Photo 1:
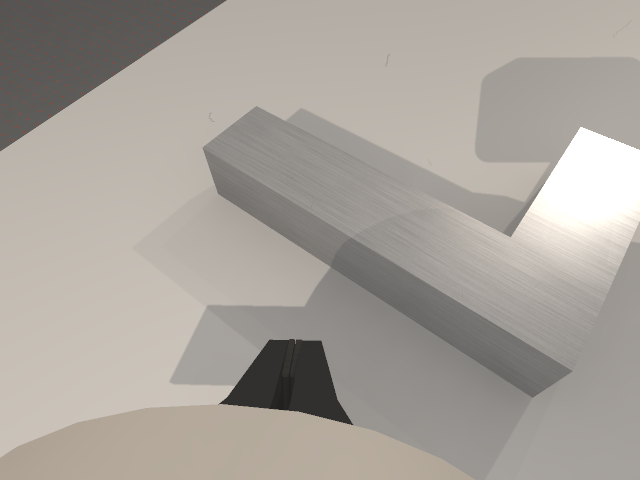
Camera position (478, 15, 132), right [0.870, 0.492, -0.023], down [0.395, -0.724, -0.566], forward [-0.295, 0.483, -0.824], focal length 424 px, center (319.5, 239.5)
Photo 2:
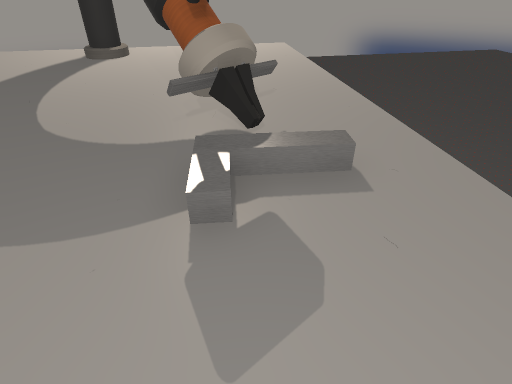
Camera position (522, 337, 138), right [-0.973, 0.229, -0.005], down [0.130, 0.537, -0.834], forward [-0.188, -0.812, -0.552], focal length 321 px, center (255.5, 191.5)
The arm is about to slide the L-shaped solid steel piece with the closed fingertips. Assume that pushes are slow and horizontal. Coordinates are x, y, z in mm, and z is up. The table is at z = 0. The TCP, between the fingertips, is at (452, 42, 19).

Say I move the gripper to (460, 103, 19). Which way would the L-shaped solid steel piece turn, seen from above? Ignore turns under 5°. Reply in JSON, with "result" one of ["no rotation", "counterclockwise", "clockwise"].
{"result": "clockwise"}
